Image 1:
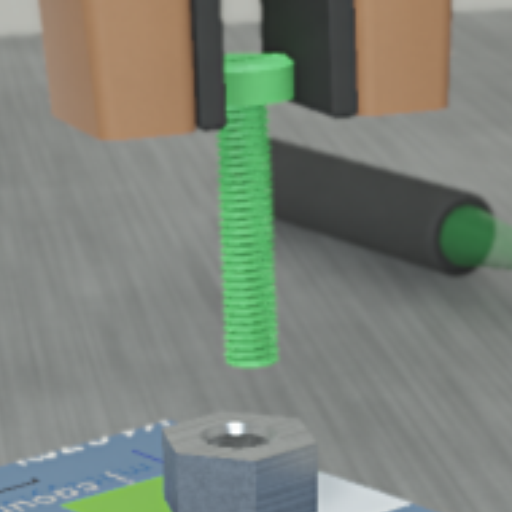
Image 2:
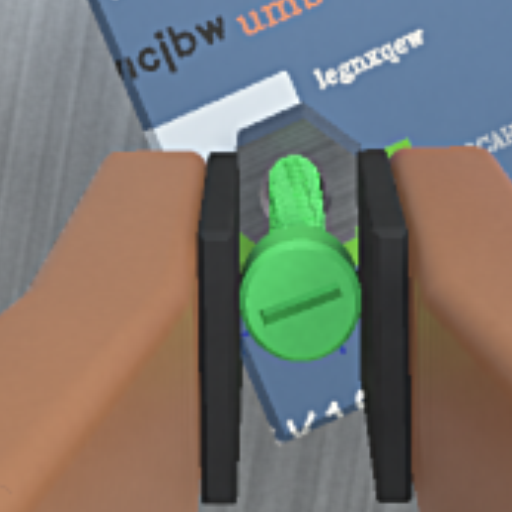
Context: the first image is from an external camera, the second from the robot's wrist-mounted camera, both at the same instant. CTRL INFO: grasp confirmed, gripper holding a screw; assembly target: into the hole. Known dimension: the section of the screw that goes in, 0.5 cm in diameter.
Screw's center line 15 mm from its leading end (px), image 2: [297, 238]
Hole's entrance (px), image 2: [296, 193]
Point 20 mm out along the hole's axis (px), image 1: [233, 229]
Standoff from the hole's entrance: 8.3 mm
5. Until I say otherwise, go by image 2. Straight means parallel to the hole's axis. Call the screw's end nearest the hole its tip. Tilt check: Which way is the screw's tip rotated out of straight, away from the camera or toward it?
The tip is rotated 3° toward the camera.
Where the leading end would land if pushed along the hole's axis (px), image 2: [293, 156]
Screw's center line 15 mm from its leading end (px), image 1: [245, 201]
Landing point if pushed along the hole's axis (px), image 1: [253, 446]
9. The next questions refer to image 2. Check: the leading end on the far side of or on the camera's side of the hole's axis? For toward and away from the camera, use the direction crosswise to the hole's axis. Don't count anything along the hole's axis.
Camera's side
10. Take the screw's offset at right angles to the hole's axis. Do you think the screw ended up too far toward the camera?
Yes
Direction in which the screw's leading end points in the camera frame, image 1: [0.06, 0.98, 0.18]
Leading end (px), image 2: [294, 180]
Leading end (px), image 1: [252, 361]
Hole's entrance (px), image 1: [238, 435]
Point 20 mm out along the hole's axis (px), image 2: [299, 261]
